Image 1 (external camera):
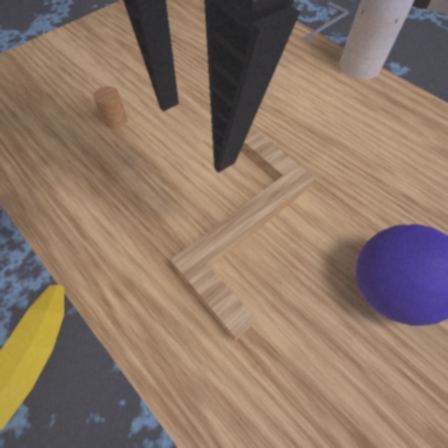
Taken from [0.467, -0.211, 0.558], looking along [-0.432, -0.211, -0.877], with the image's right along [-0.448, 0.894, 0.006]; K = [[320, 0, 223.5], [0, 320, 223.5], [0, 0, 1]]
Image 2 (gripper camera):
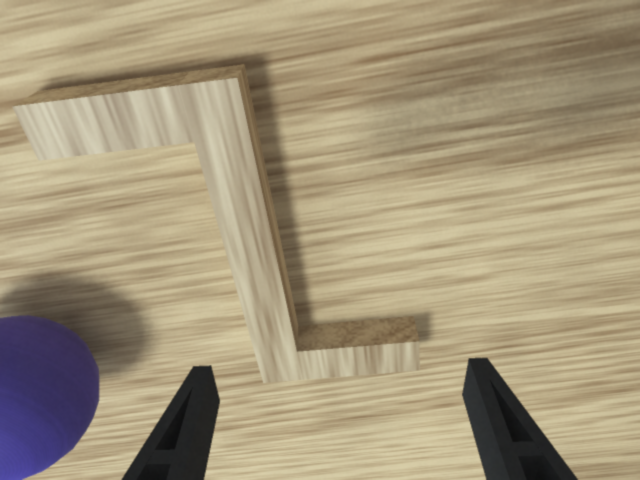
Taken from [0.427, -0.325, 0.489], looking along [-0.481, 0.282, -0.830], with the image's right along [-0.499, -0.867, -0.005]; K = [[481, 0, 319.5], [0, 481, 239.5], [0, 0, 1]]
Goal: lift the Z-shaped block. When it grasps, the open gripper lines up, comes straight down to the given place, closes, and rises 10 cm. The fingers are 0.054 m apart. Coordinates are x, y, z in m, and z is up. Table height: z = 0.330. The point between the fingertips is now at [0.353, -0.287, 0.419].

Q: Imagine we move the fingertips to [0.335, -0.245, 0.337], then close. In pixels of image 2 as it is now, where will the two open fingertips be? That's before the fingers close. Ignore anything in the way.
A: [197, 279] and [331, 274]

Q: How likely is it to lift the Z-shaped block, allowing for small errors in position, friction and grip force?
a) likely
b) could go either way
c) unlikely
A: a

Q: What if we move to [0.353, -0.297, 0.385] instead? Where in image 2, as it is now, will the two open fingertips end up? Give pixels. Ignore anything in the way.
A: [268, 271] and [469, 264]

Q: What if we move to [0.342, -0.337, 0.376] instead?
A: [415, 218] and [615, 210]

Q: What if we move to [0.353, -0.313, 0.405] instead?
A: [320, 294] and [560, 286]

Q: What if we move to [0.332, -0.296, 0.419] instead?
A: [299, 420] and [533, 415]

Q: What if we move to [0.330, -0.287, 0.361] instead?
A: [288, 284] and [446, 279]

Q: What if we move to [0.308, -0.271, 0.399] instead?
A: [275, 431] and [452, 427]

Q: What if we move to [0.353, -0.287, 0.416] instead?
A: [218, 370] and [461, 364]
